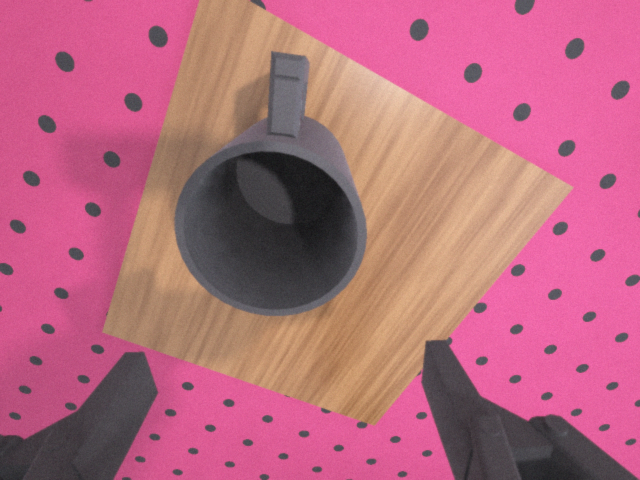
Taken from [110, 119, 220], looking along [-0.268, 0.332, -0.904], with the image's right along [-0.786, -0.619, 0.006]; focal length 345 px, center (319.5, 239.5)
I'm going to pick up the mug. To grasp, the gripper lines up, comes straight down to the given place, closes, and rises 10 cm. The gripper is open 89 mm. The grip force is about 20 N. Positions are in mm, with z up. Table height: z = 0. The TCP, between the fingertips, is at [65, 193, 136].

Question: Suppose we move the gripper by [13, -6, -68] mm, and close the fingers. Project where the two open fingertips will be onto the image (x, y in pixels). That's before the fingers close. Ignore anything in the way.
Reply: [193, 245] and [374, 237]

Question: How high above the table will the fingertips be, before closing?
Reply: 68 mm

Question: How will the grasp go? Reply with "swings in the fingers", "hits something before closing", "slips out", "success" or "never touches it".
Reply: success

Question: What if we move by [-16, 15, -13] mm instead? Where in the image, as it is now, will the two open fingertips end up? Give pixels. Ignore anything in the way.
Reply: [186, 387] and [415, 378]

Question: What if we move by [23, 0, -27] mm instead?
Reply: [127, 290] and [360, 280]

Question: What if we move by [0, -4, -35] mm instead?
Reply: [192, 302] and [405, 293]

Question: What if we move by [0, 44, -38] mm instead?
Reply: [144, 364] and [333, 356]
